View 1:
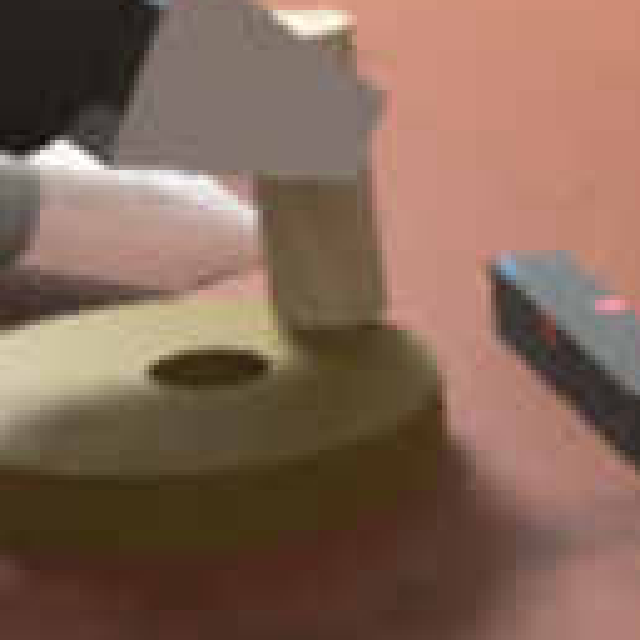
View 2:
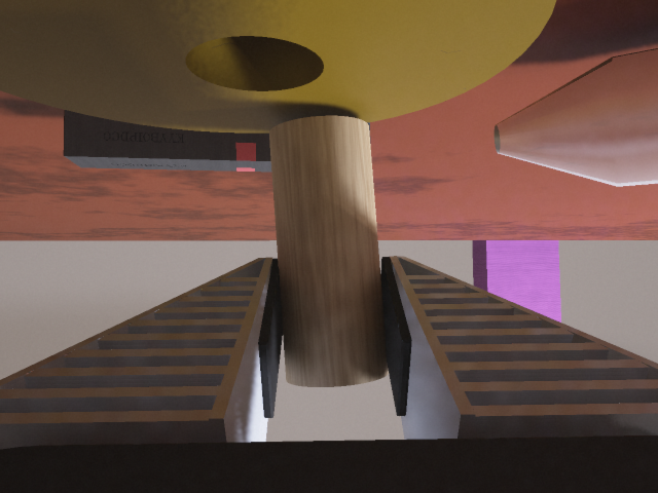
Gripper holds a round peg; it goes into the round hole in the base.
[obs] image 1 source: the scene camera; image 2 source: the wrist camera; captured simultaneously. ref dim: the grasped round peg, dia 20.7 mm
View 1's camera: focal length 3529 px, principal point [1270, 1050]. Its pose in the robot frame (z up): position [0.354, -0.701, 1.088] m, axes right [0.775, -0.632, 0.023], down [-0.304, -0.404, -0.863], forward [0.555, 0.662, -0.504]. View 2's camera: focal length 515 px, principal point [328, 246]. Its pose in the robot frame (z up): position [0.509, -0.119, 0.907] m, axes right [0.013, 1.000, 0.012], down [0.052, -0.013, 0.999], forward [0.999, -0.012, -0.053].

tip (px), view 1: [330, 310]
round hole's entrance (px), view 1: [208, 368]
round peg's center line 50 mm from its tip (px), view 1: [290, 24]
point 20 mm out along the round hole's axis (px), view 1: [193, 255]
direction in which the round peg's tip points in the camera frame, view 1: [0.01, 0.89, 0.46]
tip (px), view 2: [319, 131]
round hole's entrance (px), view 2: [256, 67]
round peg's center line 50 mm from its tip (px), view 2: [337, 374]
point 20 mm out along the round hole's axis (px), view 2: [256, 195]
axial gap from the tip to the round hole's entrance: 2.5 mm
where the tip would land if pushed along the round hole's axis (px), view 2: [319, 119]
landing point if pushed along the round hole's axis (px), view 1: [331, 324]
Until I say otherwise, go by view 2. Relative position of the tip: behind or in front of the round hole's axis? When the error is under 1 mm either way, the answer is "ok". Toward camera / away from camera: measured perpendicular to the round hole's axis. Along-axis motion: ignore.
behind
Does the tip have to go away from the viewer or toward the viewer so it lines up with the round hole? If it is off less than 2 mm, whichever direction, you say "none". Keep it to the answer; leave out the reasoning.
toward
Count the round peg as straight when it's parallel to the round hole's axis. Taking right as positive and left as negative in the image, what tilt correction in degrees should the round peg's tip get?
4°
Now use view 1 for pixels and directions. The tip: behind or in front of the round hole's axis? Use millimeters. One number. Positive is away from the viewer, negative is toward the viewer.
19.0
